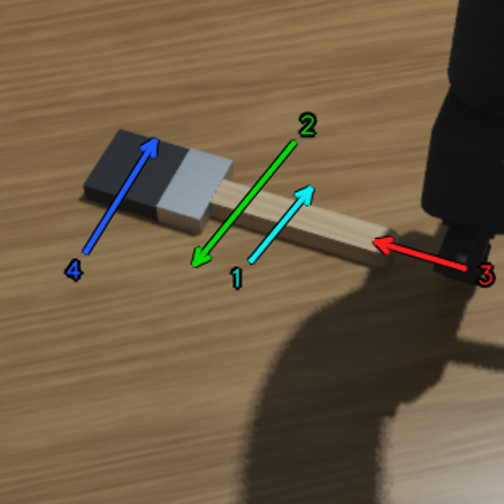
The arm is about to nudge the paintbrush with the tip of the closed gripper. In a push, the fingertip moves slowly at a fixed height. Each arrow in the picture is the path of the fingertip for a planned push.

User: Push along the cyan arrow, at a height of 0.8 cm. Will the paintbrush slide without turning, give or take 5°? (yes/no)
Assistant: no
